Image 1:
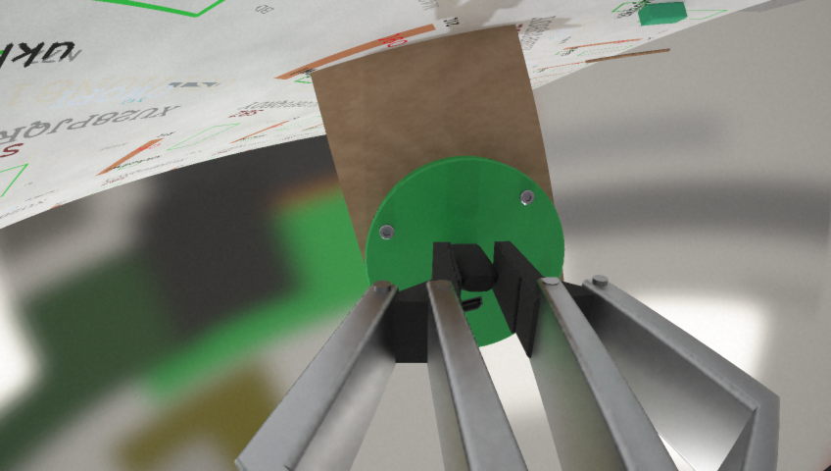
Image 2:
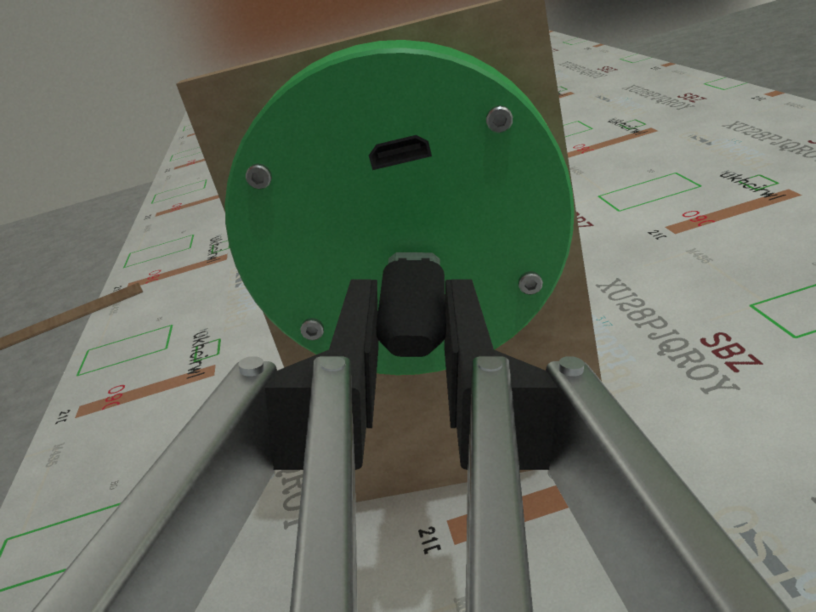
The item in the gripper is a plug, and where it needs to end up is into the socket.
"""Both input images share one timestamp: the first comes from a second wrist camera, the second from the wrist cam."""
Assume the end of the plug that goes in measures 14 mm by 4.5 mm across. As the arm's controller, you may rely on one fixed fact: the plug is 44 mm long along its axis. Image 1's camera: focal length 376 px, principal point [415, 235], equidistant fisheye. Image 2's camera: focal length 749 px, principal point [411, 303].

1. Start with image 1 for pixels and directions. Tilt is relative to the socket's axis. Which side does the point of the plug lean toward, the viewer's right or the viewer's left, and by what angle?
The viewer's left, 2°
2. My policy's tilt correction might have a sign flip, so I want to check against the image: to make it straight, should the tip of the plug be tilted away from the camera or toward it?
The tip should be tilted toward the camera.
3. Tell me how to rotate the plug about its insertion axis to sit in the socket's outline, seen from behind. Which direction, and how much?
Counterclockwise, 14 degrees
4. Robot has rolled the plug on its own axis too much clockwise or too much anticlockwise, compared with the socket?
clockwise
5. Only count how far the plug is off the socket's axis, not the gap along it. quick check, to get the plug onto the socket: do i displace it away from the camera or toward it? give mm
away from the camera, 29 mm
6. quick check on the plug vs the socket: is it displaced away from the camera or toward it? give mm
toward the camera, 29 mm
